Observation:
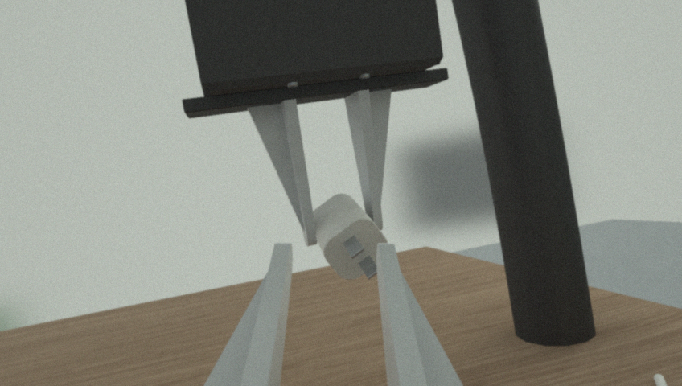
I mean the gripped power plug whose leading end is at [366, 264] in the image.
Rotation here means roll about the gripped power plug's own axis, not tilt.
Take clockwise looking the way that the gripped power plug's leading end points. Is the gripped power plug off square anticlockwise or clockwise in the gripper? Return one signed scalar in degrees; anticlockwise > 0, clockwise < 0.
-29

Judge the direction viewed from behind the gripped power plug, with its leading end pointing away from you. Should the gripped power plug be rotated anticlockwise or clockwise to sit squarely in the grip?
anticlockwise
